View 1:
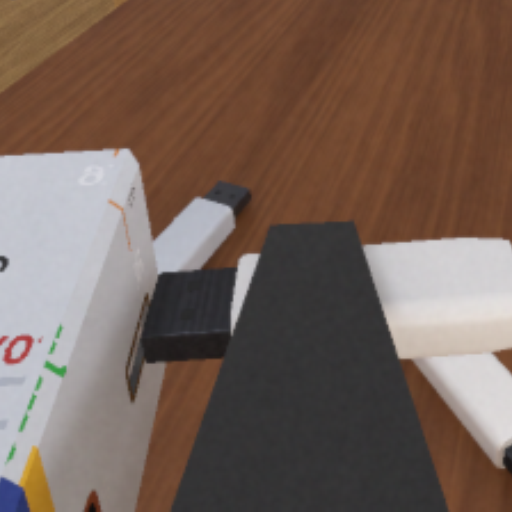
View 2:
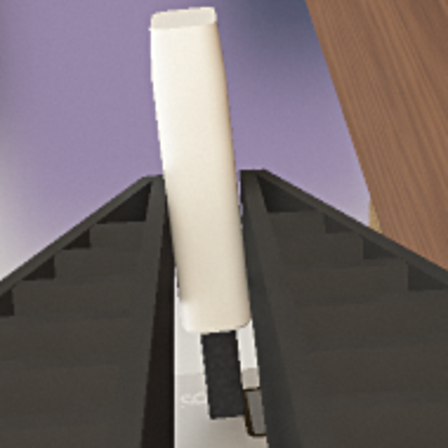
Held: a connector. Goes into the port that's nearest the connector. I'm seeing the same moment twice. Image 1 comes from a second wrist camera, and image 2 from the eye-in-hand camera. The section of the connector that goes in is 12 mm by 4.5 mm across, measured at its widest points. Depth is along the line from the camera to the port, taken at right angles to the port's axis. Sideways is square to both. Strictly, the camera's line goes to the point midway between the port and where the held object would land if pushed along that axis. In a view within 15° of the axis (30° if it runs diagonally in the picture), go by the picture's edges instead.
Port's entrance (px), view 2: x=268, y=410
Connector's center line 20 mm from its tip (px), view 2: x=209, y=250
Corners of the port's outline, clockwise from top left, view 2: x=245, y=391, x=281, y=388, x=293, y=430, x=254, y=434
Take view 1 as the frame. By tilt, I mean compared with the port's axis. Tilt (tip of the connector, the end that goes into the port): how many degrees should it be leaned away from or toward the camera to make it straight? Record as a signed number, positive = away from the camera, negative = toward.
-2.1°
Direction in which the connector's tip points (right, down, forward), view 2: [0.11, 0.97, 0.22]
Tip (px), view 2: x=226, y=396
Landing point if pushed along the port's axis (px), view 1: x=133, y=317
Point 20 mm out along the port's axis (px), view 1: x=282, y=338
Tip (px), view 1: x=152, y=316
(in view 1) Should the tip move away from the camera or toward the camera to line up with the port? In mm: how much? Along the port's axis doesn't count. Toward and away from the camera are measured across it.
4.0 mm away
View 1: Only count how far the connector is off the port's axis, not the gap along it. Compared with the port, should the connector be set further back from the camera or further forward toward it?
Further back
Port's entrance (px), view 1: x=139, y=345
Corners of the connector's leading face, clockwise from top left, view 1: x=158, y=271, x=163, y=297, x=145, y=364, x=139, y=337
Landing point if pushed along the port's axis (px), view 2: x=227, y=415
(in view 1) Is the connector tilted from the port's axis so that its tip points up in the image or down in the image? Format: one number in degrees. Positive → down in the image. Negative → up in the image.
+1.0
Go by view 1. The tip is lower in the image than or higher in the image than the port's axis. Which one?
Higher
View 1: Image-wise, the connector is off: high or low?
High
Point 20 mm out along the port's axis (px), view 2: x=259, y=264
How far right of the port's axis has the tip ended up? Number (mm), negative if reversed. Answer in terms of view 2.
-5.4
